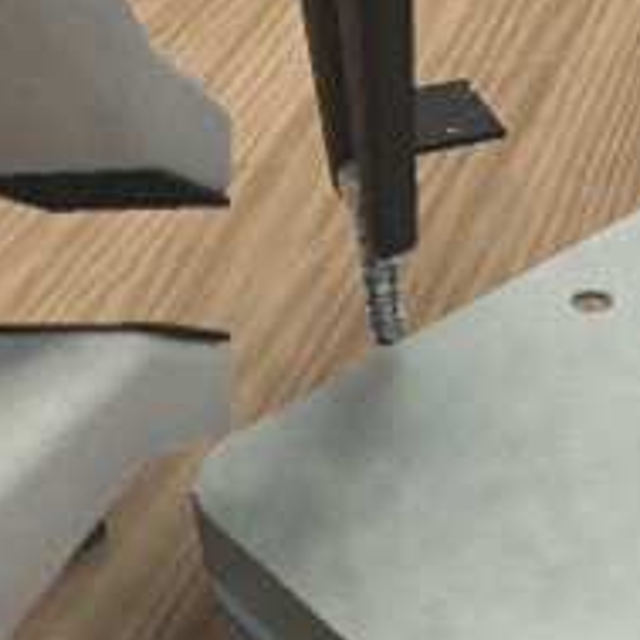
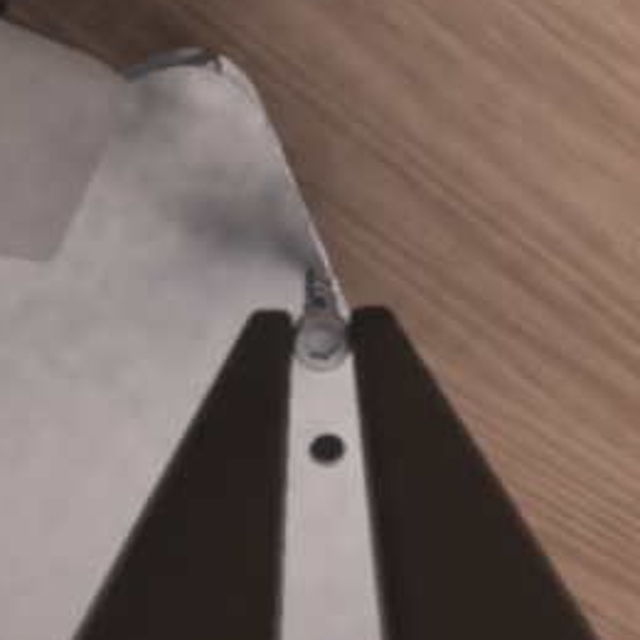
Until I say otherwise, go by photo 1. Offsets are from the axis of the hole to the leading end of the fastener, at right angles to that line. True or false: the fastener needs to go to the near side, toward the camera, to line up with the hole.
False
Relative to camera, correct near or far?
Far
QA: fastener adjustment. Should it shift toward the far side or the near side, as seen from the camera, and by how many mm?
Far side, 13 mm
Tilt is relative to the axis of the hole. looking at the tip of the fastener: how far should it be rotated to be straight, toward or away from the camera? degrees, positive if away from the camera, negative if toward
-5.2°
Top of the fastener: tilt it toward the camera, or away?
Away
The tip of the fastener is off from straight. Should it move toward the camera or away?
toward
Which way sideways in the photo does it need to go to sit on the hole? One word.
right
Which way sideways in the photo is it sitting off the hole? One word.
left
